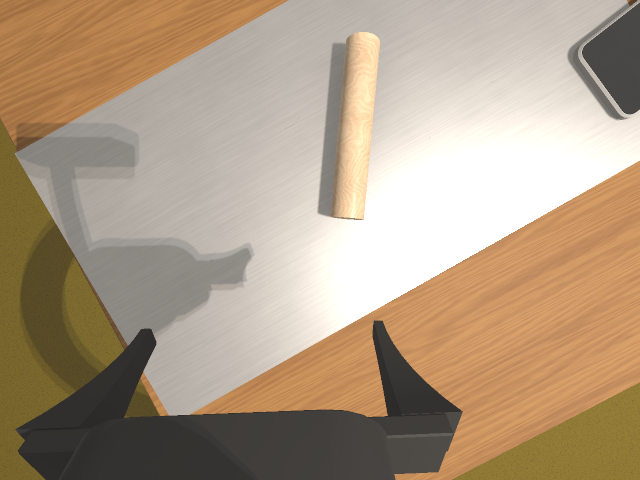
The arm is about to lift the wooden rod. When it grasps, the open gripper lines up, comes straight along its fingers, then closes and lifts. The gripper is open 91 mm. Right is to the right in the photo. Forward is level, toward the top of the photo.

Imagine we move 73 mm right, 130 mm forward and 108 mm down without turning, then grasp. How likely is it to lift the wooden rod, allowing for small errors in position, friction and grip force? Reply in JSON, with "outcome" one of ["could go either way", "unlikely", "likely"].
{"outcome": "could go either way"}

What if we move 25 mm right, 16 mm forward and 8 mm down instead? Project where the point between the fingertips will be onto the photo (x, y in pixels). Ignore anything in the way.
[322, 290]

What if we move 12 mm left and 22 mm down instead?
[245, 317]

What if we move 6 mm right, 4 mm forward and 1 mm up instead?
[278, 322]

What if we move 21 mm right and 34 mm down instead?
[315, 311]
